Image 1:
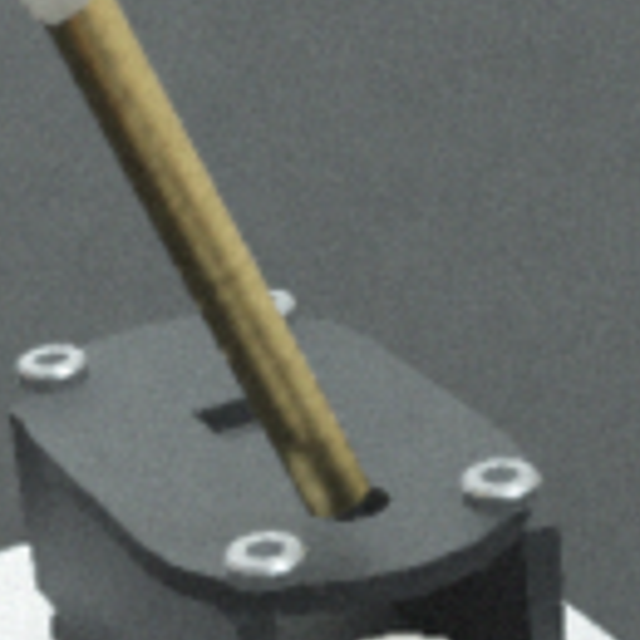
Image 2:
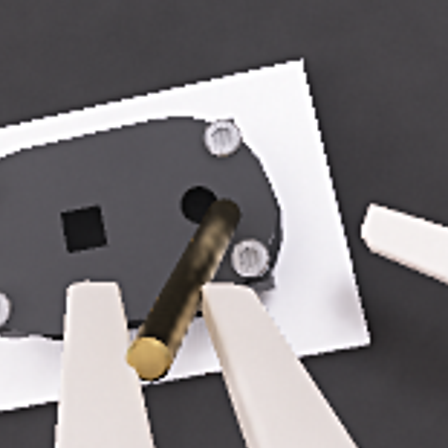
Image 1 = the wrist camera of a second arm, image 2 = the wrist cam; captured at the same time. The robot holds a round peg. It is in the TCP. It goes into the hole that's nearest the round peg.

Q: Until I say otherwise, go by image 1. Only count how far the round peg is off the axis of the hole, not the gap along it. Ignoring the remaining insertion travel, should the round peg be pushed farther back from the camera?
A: Yes.
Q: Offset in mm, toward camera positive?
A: 4.4 mm
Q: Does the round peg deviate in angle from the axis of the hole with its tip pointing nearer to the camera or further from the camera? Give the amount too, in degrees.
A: 3 degrees further
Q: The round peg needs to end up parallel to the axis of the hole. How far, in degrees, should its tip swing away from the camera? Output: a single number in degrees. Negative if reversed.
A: -3
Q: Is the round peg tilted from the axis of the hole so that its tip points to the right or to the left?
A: right
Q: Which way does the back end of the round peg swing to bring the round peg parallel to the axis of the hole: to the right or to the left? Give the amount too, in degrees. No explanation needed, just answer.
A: 20 degrees right
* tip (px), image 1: (340, 500)
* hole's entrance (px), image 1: (351, 502)
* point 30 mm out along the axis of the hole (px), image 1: (313, 113)
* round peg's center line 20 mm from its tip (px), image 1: (217, 269)
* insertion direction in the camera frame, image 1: [0.07, 0.93, 0.35]
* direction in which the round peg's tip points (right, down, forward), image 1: [0.40, 0.83, 0.39]
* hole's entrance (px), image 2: (199, 205)
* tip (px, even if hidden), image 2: (224, 213)
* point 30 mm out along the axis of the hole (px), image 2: (175, 175)
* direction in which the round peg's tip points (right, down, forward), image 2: [0.31, -0.12, 0.94]
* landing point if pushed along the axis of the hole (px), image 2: (226, 215)
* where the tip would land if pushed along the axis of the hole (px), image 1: (343, 531)
